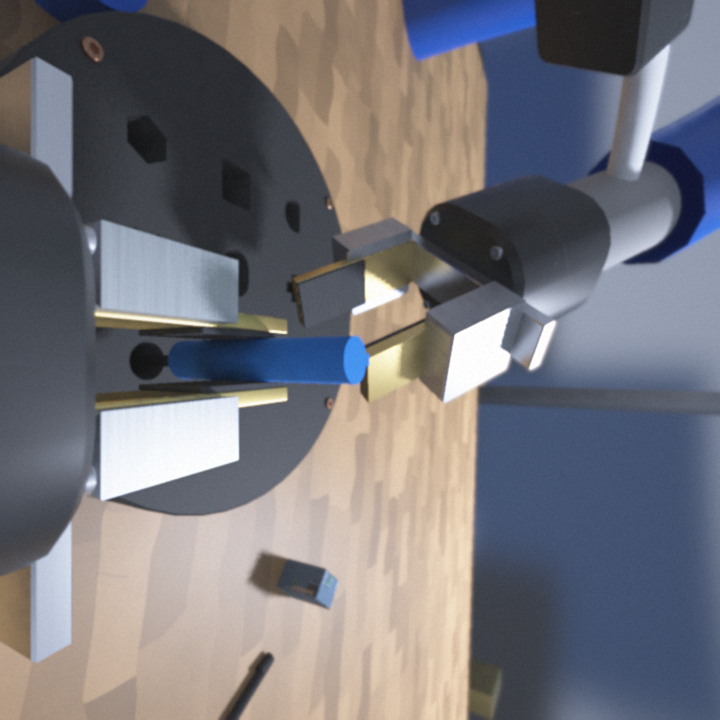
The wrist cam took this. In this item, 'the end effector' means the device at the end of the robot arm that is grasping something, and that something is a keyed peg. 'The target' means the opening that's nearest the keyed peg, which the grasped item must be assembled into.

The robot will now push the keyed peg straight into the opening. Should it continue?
Yes. It's lined up and straight, so slide it straight in.
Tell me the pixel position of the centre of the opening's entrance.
(147, 360)
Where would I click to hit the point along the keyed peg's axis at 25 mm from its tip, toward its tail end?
(245, 360)
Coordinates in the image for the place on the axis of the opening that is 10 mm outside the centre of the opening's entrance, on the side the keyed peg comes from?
(168, 361)
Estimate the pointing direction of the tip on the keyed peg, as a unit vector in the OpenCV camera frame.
[-0.89, 0.00, 0.45]
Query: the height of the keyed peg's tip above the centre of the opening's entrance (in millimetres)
18
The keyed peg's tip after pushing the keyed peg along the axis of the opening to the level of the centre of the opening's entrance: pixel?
(147, 359)
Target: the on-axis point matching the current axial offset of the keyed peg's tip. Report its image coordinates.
(184, 361)
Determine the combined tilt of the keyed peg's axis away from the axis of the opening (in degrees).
0
